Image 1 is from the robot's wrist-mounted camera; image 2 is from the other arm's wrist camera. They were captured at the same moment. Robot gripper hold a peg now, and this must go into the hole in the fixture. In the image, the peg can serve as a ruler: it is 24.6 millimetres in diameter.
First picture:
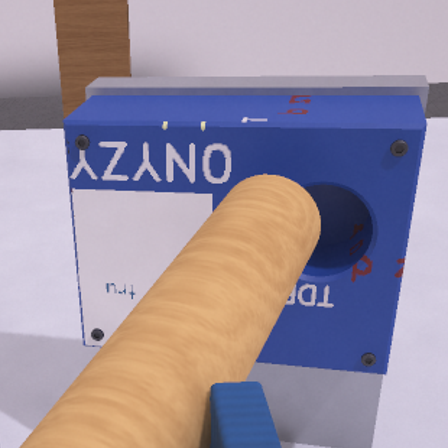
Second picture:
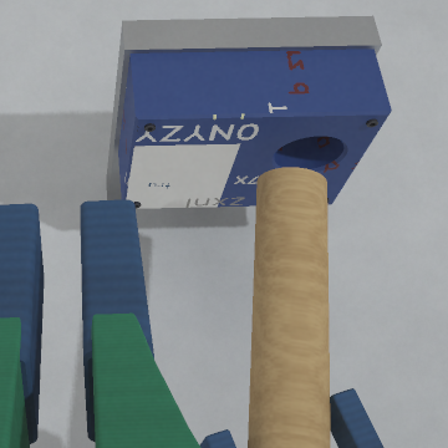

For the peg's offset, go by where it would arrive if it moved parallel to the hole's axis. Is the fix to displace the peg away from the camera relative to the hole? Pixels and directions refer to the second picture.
Yes

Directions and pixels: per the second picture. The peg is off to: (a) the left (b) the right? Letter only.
a

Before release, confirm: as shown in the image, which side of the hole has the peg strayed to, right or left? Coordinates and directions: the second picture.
Left

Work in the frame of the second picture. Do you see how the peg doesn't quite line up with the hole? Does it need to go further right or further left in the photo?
It needs to go further right.

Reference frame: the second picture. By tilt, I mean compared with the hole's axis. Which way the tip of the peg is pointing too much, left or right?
It points too much to the right.

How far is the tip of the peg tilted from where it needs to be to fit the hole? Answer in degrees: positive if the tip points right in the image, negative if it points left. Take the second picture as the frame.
+10°
